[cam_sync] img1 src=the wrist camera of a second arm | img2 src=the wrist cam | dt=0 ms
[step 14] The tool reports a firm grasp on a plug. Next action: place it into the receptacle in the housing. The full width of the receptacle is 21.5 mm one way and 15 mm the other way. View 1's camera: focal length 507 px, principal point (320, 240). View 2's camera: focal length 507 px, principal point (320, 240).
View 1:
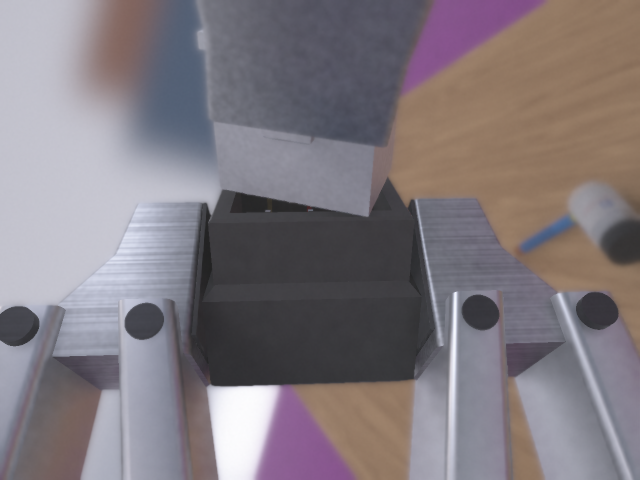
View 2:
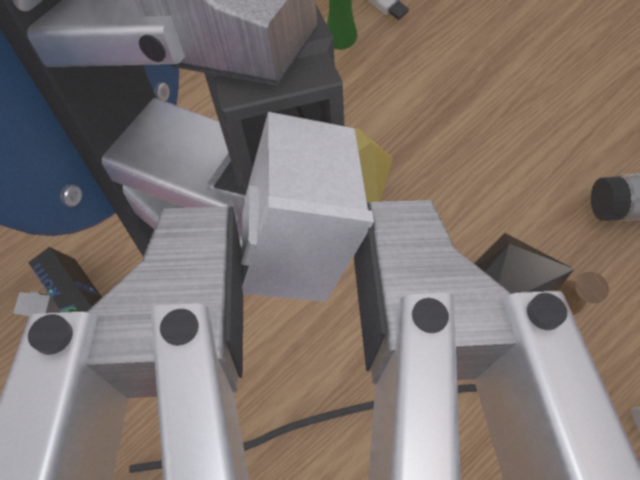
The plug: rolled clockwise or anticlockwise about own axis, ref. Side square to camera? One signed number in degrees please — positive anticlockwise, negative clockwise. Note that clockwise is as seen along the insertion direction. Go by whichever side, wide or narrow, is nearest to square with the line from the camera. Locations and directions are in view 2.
-17
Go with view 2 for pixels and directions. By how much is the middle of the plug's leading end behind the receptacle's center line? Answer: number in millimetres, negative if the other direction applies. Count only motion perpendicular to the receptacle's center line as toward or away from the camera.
0.0
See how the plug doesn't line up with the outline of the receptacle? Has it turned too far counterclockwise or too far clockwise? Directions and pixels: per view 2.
clockwise
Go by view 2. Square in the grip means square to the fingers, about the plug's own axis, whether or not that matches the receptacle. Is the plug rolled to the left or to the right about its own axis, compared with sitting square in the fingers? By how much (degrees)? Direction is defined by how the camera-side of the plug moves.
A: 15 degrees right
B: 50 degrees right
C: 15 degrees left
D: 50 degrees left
A
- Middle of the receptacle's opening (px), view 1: (309, 193)
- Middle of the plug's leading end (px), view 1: (309, 179)
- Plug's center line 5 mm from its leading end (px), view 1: (309, 147)
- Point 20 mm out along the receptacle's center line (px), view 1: (308, 46)
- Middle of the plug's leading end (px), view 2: (295, 164)
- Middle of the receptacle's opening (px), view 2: (293, 157)
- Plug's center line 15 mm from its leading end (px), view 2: (299, 231)
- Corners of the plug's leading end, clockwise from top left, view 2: (268, 110), (354, 127), (318, 208), (244, 197)
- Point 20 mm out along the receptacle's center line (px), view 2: (321, 241)
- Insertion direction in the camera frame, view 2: [-0.26, -0.76, 0.60]
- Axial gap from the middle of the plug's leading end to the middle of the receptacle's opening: 2.1 mm
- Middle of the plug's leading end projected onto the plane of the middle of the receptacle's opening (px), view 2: (293, 157)
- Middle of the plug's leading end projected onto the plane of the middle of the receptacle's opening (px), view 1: (309, 193)
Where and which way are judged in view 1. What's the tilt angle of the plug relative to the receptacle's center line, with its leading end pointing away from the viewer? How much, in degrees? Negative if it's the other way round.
11
